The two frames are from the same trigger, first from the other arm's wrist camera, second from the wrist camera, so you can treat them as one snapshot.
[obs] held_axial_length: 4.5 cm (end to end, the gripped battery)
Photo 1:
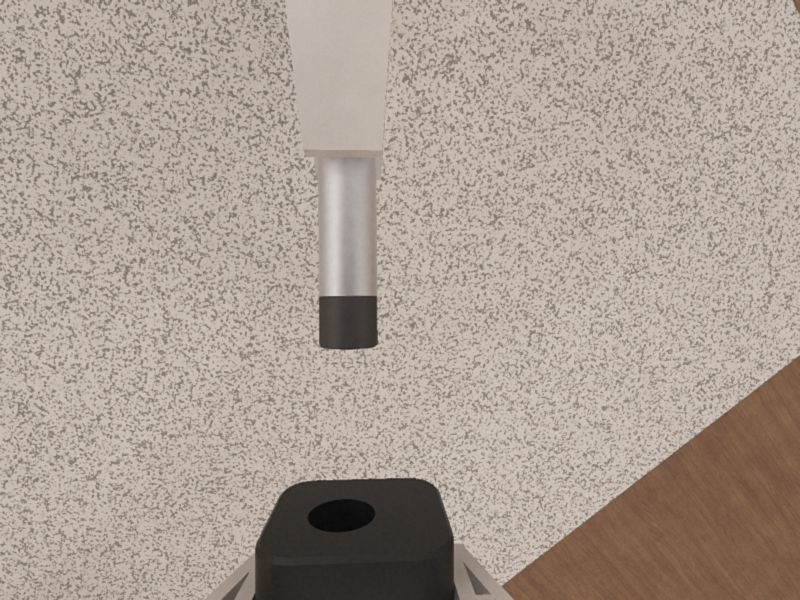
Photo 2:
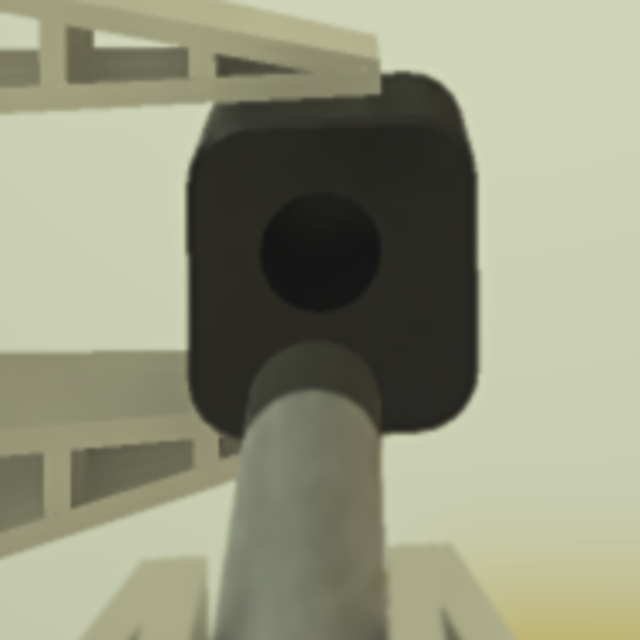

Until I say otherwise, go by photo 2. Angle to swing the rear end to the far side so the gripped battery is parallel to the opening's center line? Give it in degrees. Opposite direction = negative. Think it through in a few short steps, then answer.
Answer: If it were straight, the gripped battery would be seen about 25° from end-on
It's seen about 25° from end-on
Its rear end leans 25 - 25 = 0°
Final answer: 0

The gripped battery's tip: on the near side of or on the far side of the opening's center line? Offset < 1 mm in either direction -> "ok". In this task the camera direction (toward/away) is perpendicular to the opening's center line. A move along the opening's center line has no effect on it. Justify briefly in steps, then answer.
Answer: Photo 2: tip at [314, 404], opening at [320, 252]
Photo 1: tip at [348, 347], opening at [341, 514]
Let g be the gap along the axis, d the offset away from photo 2's camera, and s the offset to the right in photo 2
s ≈ 0.3 mm
In photo 2 it looks 11.5 mm out along the axis: 0.34 g + 0.94 d = 11.5
In photo 1 it looks 27.1 mm out along the axis: 0.9 g - 0.07 d + 0.44 s = 27.1
Solving: g = 30.1 mm, d = 1.4 mm
Final answer: Far side

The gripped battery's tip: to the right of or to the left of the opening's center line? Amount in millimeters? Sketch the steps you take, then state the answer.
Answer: Tip at [314, 404], opening at [320, 252]
Gap along the axis ≈ 30.2 mm
Pushed straight in, it lands at [322, 266]
Its miss has a component of 3.0 px right
Scale that way ≈ 9.98 px/mm
Offset = 3.0 / 9.98 = 0.3 mm
Final answer: Right, 0.3 mm

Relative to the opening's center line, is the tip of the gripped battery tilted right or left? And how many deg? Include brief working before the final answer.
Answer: Tip at [314, 404]
30 mm back along its center line: [300, 634]
If it were straight, that would be at [300, 634]
The difference has a component of 0.0 px left
At about 16.79 px/mm, that's 0.0 / 16.79 = 0.0 mm
Its rear end leans asin(0.0 / 30) = 0° that way
Final answer: 0 degrees
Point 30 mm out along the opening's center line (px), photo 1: [340, 348]
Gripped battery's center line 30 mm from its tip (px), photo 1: [347, 180]
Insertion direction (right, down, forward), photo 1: [0.01, 1.00, 0.01]
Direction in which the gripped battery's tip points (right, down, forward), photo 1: [0.01, 1.00, 0.01]
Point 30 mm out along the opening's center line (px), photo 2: [312, 385]
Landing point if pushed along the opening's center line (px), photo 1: [350, 513]
